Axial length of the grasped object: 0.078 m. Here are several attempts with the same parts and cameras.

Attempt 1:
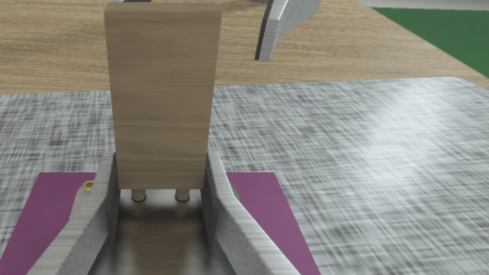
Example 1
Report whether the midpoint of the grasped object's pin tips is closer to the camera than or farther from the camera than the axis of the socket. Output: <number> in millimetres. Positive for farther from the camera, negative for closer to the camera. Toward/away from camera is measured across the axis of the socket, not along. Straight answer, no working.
0.0

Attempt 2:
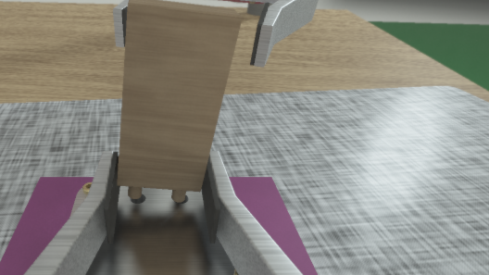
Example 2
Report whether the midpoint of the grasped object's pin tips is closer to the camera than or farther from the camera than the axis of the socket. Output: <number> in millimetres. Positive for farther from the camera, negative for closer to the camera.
-2.1

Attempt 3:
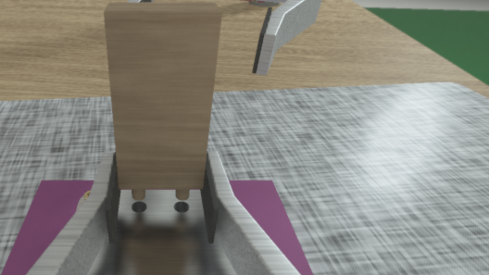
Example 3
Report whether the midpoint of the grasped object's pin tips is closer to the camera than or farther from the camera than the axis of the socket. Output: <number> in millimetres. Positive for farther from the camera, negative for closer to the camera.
0.2
